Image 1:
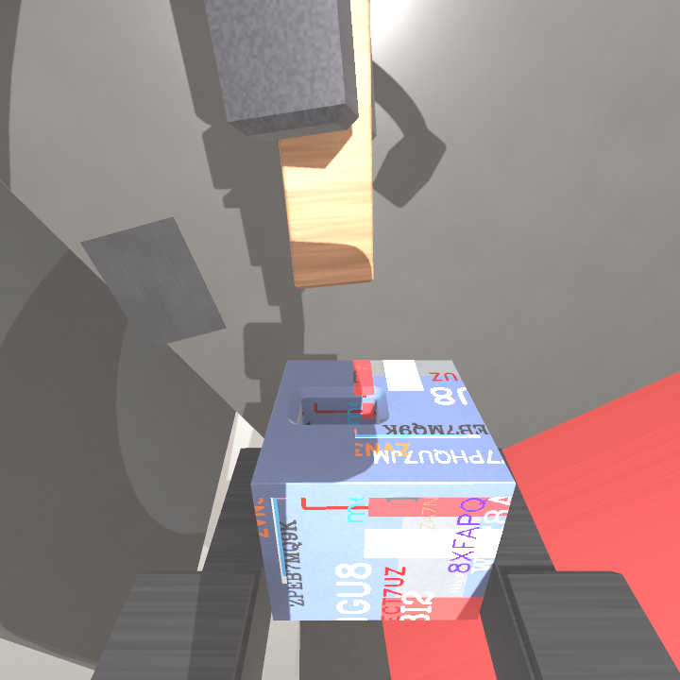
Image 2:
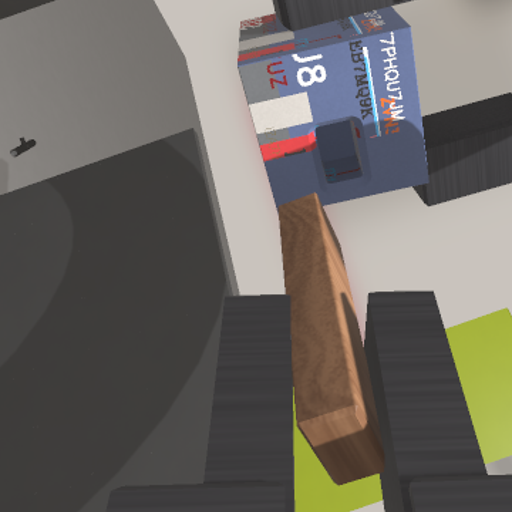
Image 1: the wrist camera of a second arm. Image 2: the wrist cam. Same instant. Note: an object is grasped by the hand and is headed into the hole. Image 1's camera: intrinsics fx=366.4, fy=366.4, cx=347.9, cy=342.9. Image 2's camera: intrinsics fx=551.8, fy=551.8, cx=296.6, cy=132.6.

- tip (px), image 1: (332,280)
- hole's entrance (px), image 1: (338,403)
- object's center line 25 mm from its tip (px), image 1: (324,153)
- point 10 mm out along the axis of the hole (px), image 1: (338,365)
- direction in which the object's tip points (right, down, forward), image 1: [0.04, 0.89, 0.45]
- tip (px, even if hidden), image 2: (309,224)
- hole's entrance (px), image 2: (340,156)
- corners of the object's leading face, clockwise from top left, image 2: (281,205), (313,193), (336,243), (305,254)
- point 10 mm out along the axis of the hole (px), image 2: (346,175)
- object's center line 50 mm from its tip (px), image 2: (343,435)
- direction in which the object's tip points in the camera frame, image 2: [-0.08, -0.48, 0.87]
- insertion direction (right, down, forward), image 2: [-0.07, -0.44, 0.89]
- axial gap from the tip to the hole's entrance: 25.3 mm
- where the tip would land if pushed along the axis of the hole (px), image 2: (300,169)
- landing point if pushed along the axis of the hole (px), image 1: (334,377)

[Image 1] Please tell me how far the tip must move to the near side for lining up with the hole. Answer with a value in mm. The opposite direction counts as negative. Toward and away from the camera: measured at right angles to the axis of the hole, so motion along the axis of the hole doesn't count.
+11.2

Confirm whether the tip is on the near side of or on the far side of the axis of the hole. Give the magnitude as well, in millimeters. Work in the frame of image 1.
far side, 11.2 mm

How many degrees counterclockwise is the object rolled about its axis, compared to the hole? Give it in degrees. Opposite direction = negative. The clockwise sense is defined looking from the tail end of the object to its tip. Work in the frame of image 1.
+10

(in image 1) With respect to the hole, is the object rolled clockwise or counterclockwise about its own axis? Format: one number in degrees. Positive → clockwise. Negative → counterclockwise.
-10

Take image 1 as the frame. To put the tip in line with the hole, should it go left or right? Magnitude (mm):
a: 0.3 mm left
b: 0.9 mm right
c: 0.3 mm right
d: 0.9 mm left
b

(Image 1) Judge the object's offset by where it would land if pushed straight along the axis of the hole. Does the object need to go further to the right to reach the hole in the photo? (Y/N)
Y

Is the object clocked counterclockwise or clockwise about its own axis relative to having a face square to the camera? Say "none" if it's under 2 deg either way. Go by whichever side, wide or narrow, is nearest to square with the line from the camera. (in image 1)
counterclockwise

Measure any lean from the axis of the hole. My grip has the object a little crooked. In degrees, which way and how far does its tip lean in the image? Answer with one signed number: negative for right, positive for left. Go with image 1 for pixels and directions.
-2°

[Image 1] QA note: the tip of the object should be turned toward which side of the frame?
Left

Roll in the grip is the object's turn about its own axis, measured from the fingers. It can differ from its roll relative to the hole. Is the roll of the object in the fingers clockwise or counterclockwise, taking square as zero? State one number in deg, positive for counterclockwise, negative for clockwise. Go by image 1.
+20

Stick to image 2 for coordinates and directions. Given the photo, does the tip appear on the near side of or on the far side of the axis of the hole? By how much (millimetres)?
far side, 1.2 mm
